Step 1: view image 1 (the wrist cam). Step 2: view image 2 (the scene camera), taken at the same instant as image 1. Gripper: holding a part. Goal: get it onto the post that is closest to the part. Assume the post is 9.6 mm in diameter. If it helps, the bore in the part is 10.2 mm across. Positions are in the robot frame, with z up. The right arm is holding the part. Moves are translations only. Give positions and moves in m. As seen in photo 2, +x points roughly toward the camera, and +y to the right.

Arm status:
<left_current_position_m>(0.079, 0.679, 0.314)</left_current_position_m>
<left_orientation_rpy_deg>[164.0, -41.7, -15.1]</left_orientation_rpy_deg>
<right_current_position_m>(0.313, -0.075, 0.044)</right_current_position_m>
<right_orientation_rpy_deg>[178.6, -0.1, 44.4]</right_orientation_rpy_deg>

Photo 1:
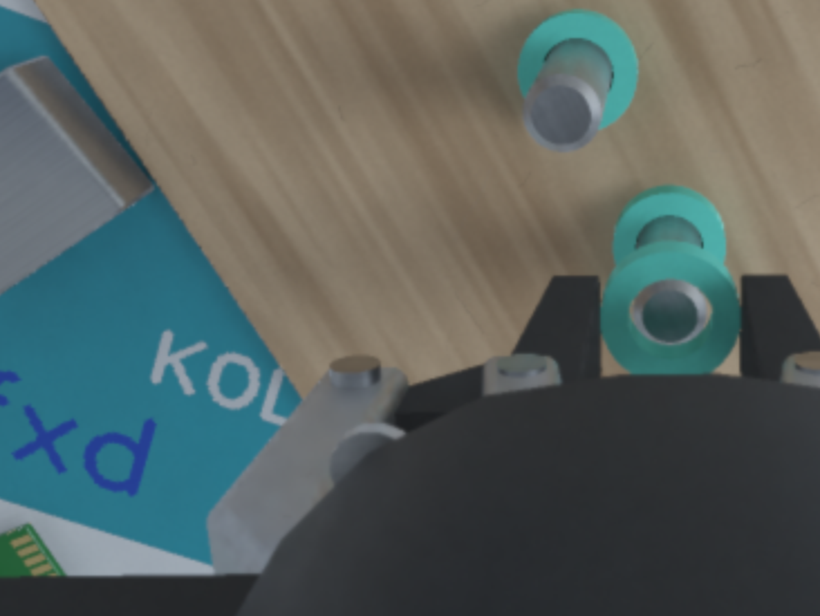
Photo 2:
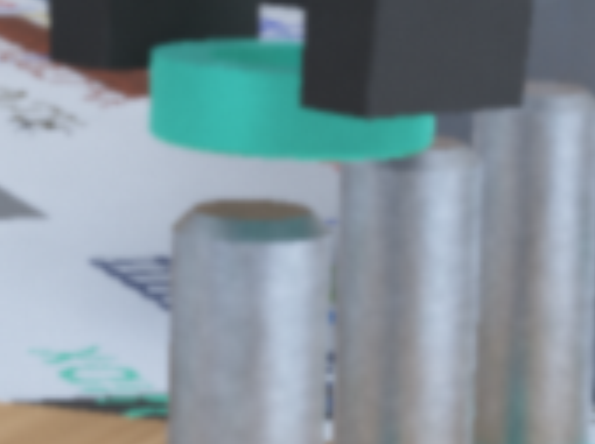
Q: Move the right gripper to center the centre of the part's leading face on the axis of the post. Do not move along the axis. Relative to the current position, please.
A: (0.002, -0.002, 0.000)
